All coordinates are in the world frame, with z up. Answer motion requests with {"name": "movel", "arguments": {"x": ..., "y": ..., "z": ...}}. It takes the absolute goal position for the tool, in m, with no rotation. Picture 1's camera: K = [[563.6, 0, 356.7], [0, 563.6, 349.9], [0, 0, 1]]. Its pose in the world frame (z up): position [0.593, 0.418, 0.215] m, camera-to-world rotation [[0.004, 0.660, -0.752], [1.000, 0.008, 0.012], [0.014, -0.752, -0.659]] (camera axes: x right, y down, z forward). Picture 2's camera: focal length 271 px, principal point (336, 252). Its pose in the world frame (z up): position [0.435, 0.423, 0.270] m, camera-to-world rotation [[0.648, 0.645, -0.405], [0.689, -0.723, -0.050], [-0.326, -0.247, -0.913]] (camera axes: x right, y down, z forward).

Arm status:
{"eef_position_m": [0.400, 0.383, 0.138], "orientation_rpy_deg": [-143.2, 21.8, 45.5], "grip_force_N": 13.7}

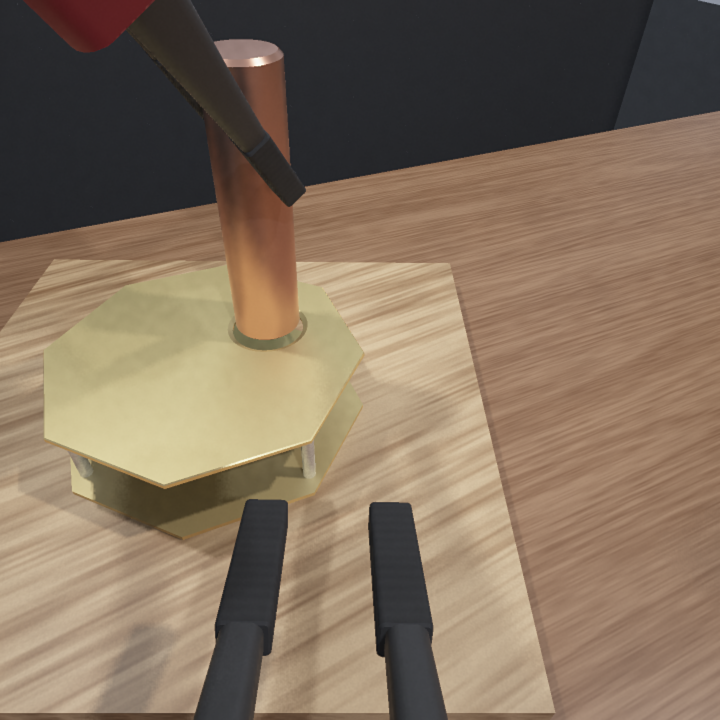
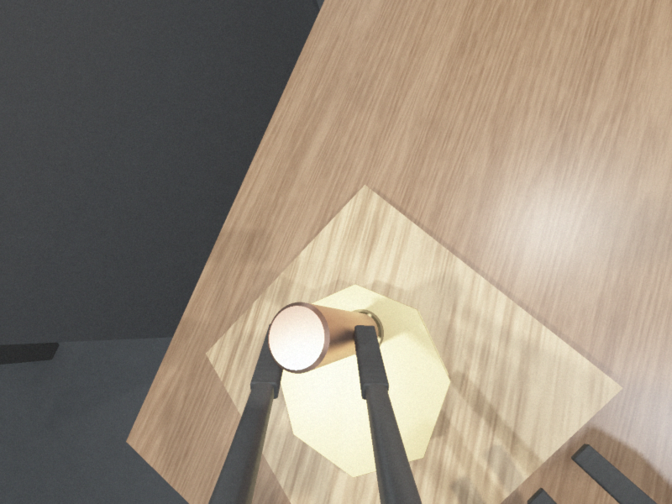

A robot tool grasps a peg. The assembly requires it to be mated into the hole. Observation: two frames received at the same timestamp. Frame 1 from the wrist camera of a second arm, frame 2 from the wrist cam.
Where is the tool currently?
[0.400, 0.383, 0.138]

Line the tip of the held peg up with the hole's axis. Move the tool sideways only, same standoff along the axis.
{"name": "movel", "arguments": {"x": 0.400, "y": 0.383, "z": 0.138}}

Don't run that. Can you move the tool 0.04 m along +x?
{"name": "movel", "arguments": {"x": 0.440, "y": 0.383, "z": 0.138}}
